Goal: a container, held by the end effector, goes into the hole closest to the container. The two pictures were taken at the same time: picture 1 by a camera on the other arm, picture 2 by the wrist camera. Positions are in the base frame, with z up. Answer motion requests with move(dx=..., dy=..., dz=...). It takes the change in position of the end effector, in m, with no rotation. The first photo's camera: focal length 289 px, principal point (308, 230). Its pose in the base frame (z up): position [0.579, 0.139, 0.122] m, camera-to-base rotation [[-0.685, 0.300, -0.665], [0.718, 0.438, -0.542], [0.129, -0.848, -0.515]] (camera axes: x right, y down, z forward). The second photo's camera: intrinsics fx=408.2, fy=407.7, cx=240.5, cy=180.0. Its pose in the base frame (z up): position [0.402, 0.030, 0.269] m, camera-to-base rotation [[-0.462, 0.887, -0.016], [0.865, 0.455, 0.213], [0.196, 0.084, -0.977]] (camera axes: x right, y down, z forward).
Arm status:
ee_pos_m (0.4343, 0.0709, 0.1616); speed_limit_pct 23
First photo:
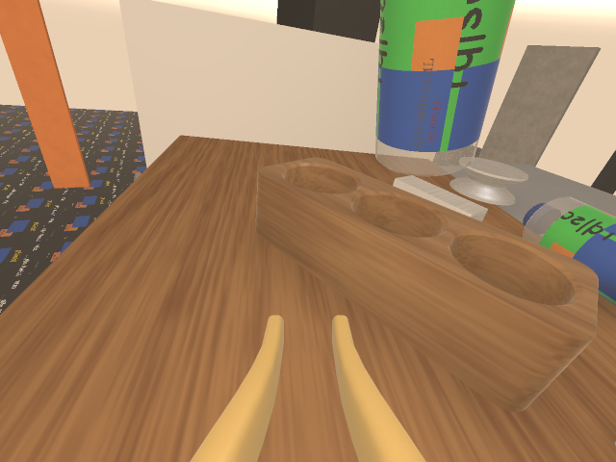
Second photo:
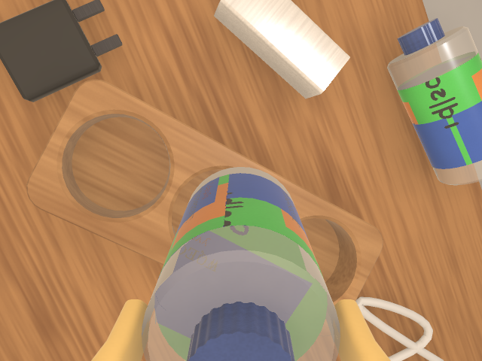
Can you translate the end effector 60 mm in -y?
move(dx=0.0000, dy=-0.0600, dz=0.0000)
